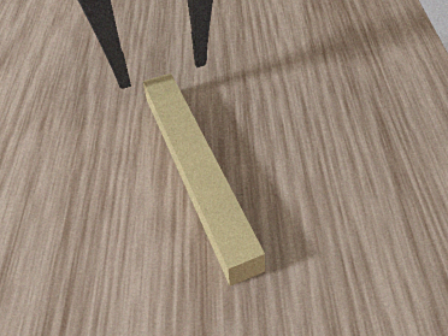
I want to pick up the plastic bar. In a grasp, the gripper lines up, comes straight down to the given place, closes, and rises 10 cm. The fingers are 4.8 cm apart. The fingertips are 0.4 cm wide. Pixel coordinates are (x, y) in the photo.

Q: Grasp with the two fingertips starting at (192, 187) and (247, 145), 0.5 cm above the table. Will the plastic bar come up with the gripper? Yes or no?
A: No
